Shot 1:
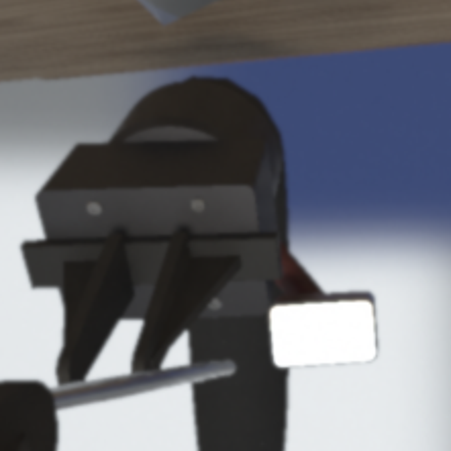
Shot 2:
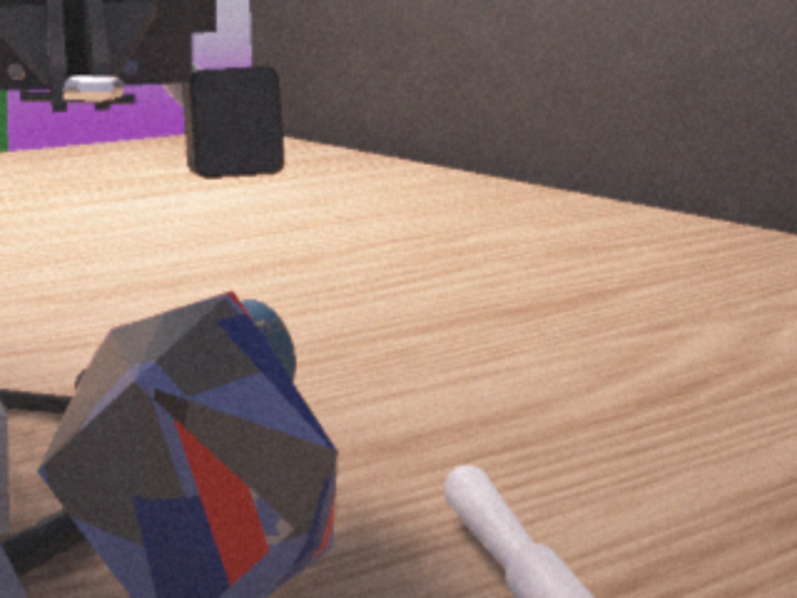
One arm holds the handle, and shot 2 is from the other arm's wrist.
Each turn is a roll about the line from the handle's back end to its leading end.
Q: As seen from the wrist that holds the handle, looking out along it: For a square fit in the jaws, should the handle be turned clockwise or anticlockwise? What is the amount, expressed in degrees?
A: Clockwise, 4.0°
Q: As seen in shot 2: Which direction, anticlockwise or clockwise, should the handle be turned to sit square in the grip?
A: Anticlockwise
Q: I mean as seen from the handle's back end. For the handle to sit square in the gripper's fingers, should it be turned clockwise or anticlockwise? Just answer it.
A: Clockwise
